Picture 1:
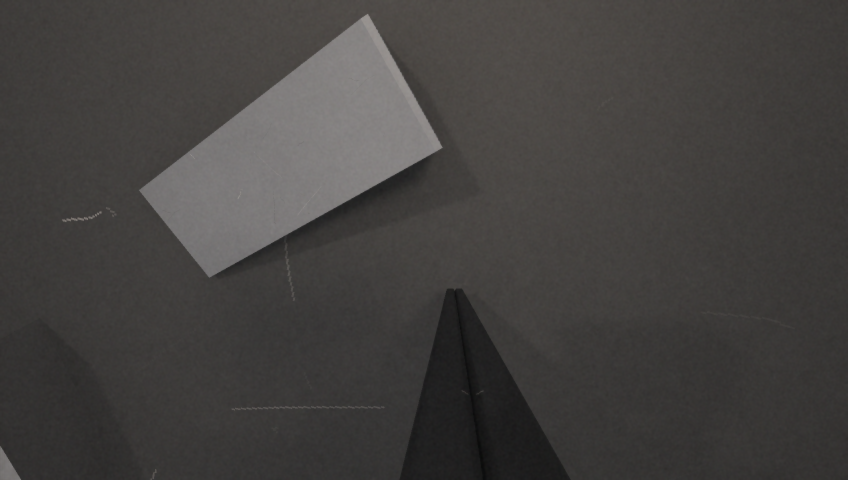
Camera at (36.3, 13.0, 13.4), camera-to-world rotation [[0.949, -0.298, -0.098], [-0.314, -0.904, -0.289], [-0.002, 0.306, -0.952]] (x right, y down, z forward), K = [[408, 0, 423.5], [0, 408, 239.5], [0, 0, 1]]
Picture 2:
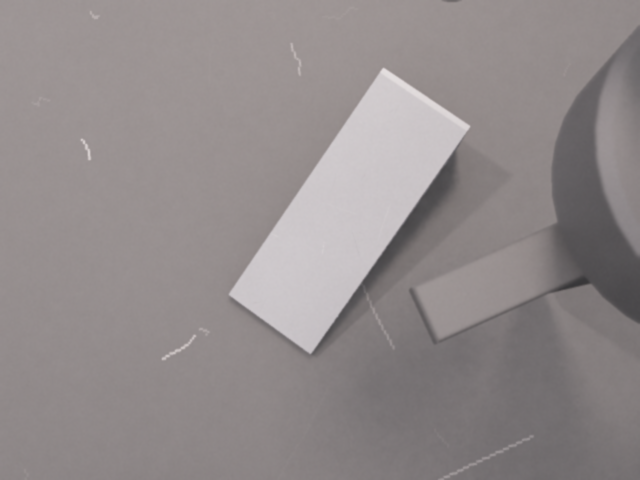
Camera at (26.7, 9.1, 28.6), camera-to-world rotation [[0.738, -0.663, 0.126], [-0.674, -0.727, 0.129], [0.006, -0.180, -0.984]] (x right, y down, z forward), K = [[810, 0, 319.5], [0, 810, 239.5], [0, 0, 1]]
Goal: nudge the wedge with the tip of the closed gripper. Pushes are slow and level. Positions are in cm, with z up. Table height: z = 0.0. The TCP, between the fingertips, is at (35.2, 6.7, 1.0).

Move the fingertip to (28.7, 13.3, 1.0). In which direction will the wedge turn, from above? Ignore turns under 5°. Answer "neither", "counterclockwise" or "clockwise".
clockwise

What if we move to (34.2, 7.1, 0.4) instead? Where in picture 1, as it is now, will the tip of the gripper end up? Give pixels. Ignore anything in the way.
(420, 295)

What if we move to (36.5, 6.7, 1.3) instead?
(491, 300)

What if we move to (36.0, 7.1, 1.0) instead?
(472, 289)

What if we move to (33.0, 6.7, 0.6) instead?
(391, 319)
